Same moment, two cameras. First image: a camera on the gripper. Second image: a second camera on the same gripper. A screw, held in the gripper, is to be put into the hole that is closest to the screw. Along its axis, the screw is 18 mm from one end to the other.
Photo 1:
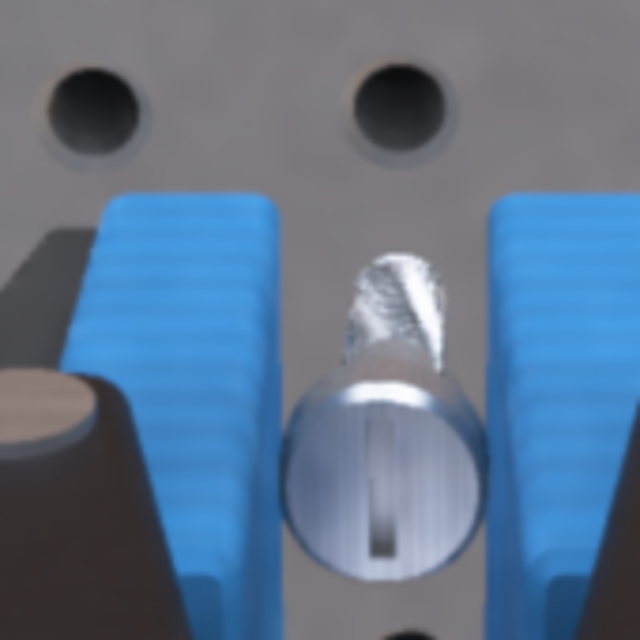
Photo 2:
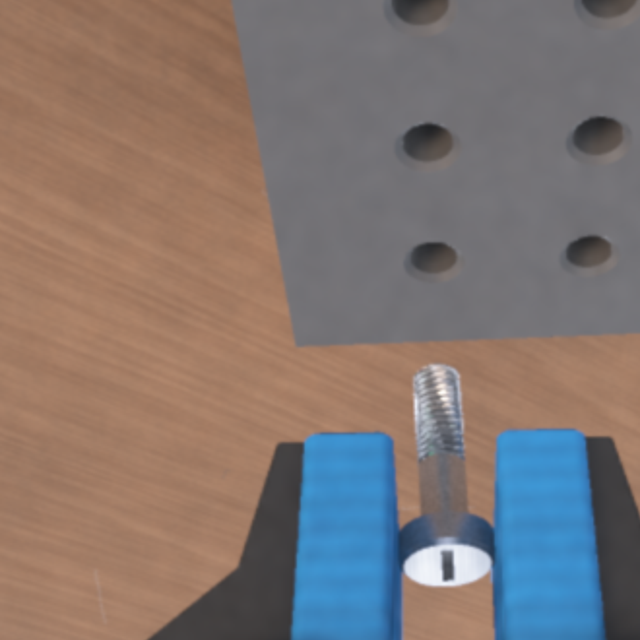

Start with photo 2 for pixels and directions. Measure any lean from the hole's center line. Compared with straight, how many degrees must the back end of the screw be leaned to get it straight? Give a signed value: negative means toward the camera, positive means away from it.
-2°
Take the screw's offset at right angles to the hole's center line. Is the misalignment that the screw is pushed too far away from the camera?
No
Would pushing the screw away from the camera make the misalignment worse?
No
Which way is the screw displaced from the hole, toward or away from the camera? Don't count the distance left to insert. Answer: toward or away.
toward
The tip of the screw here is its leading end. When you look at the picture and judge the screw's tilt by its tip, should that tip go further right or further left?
The tip should go further right.
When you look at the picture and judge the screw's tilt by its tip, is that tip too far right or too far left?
The tip is too far left.
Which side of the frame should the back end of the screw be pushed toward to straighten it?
Left
